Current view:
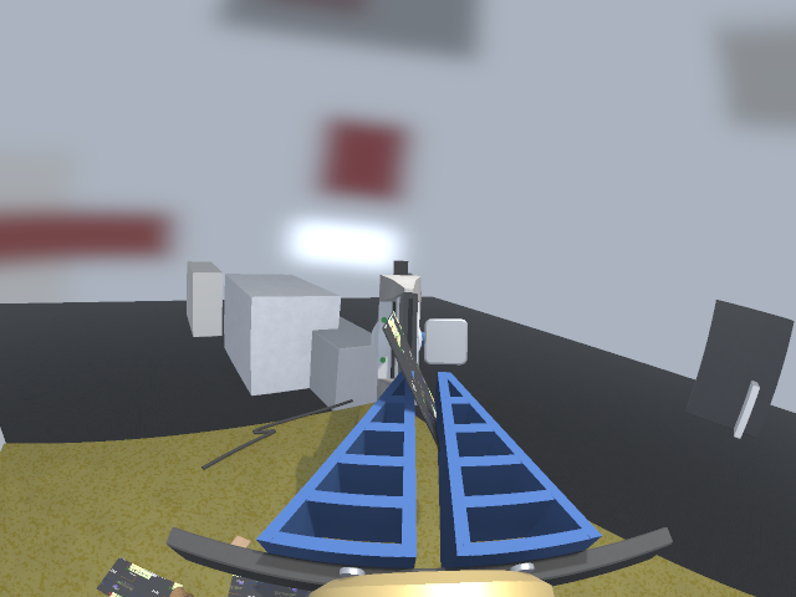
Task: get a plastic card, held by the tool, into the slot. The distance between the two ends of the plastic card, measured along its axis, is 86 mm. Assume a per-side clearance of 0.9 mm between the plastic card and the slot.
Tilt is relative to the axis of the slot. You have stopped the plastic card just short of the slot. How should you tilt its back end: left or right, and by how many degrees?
Right, 5°
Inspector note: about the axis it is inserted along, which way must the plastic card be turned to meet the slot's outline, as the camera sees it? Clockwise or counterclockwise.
clockwise
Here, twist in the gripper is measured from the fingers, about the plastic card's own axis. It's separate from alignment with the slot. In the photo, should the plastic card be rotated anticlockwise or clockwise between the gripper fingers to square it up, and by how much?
It should be rotated 26° clockwise between the fingers.
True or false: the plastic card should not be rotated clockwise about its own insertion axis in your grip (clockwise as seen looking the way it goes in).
False
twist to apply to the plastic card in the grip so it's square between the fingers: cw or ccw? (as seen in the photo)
cw
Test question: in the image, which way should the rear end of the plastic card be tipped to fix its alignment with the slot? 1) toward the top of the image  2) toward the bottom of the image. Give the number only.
1
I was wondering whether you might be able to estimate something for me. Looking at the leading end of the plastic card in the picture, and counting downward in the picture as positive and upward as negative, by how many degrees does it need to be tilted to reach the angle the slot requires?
+6°
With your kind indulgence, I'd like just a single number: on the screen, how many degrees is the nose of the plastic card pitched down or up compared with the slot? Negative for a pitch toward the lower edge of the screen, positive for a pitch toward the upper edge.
+6°
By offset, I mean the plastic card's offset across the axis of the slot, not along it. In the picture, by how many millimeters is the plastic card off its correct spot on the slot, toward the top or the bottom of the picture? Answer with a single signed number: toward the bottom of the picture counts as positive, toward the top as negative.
+4.9 mm
